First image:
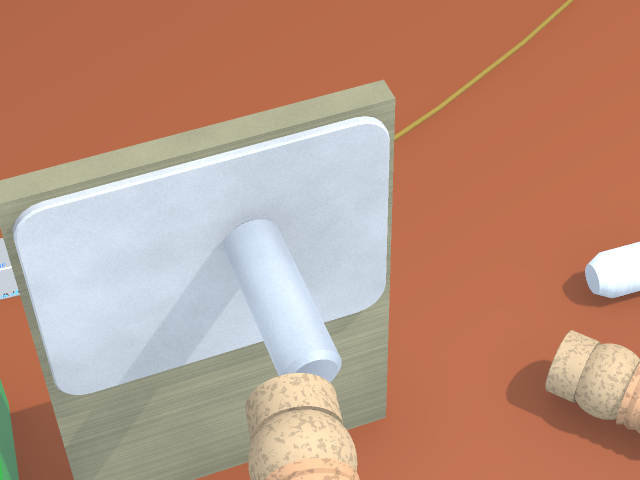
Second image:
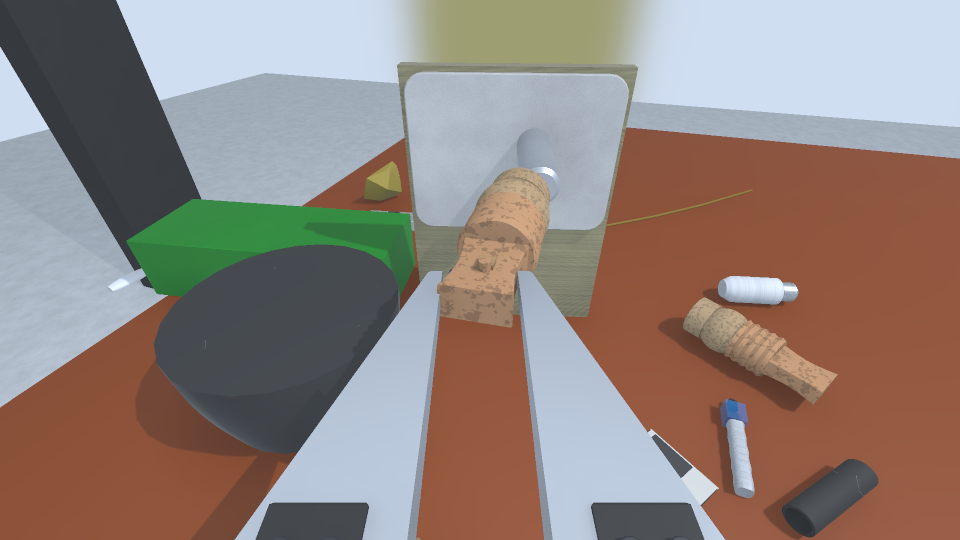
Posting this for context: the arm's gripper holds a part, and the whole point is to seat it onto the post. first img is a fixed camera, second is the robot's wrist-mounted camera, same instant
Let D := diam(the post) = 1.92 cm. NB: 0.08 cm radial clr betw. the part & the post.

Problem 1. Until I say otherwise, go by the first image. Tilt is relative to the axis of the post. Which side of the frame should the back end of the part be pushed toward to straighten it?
Right
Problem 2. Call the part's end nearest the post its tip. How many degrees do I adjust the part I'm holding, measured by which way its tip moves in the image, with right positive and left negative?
-10°
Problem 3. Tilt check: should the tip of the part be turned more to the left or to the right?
left
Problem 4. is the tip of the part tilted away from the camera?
yes
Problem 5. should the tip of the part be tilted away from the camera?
no
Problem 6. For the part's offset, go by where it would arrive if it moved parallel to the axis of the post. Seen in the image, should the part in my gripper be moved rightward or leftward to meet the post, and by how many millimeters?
Rightward, 9.4 mm
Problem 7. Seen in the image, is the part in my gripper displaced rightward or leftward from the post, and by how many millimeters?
Leftward, 9.4 mm
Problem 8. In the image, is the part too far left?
Yes
